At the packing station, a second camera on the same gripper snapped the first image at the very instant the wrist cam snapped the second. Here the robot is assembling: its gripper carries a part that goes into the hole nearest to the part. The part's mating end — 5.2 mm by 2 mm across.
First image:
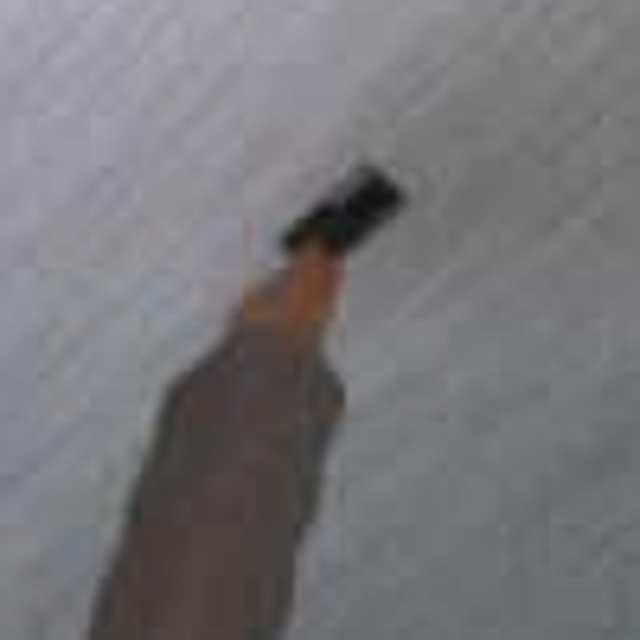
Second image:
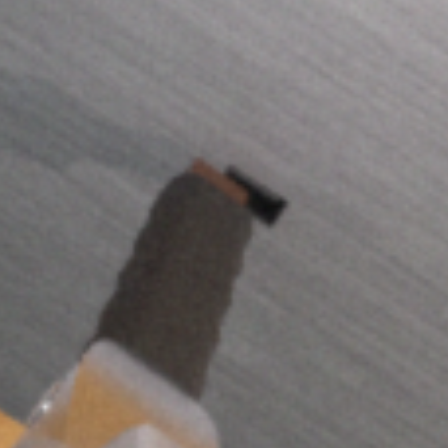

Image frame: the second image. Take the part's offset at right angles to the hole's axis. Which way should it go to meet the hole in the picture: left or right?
Right
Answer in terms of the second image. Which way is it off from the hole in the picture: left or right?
Left
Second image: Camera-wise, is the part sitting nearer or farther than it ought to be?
nearer
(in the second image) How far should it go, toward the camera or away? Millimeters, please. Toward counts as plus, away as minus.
-0.7 mm
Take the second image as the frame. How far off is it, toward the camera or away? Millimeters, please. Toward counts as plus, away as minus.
+0.7 mm
